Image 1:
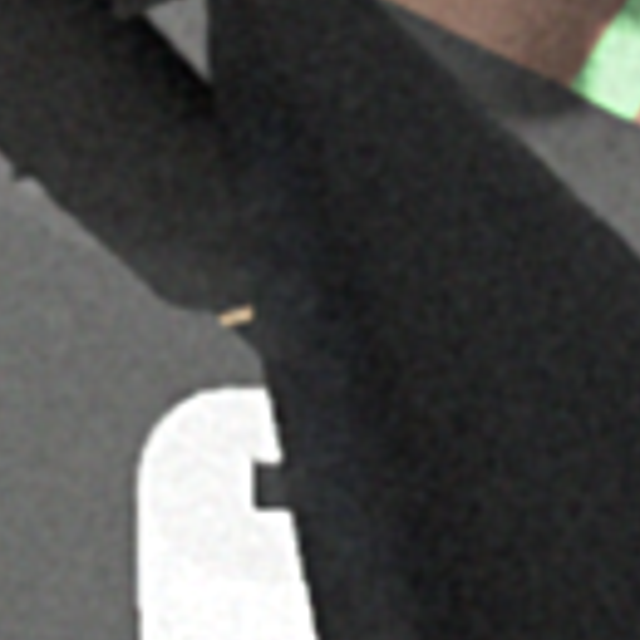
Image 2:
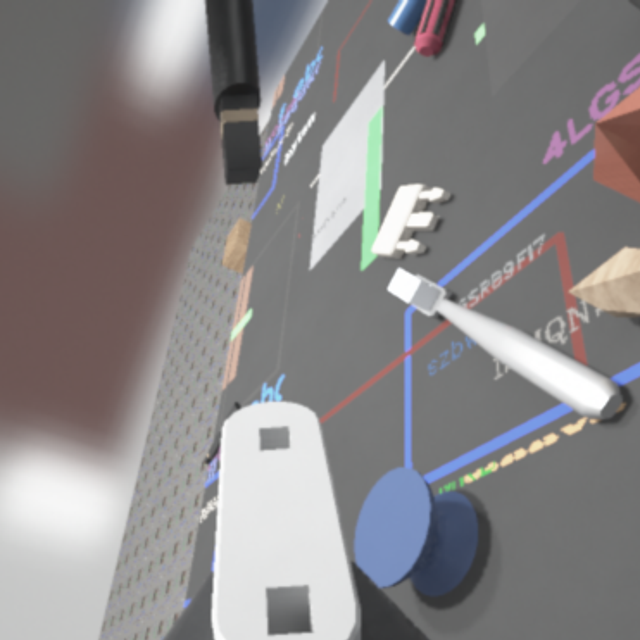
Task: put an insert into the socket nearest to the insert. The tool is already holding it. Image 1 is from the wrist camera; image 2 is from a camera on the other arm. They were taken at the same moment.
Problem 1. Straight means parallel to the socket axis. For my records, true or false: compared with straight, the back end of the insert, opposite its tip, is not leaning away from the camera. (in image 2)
False

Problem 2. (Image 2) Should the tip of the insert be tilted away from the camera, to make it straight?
Yes

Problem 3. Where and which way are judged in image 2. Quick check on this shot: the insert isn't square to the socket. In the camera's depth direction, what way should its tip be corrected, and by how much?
Away from the camera, 24.8°

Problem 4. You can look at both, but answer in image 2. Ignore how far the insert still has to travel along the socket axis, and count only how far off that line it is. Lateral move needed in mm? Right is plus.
1.2 mm

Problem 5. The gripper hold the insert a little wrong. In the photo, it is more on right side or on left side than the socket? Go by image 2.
Left side

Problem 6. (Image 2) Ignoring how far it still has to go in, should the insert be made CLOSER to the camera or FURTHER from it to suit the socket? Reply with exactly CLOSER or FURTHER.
CLOSER
